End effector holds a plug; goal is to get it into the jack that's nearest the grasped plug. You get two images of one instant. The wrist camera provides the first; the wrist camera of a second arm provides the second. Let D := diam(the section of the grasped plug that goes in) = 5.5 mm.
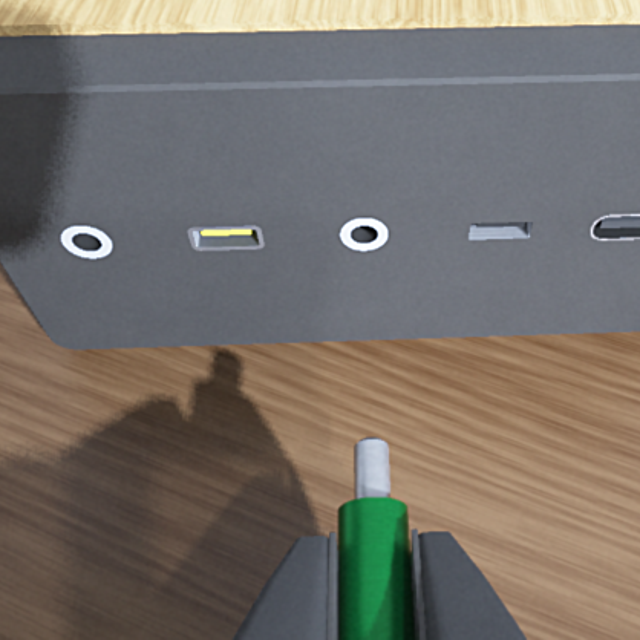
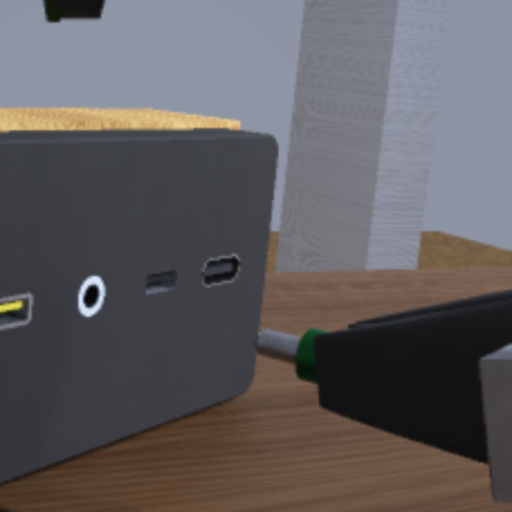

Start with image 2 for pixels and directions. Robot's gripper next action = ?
It's lined up and straight, so slide it straight in.

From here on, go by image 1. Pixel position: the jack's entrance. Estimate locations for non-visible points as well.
[364, 234]

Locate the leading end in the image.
[370, 442]

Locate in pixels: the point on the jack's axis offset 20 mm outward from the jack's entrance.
[366, 317]

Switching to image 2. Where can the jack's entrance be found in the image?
[91, 296]

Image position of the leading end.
[260, 341]

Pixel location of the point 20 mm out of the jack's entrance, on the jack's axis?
[162, 315]

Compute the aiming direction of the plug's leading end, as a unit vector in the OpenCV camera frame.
[-0.79, -0.16, 0.60]

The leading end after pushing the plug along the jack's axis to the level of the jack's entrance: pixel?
[91, 296]

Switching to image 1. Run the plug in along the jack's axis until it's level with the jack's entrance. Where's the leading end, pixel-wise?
[364, 234]
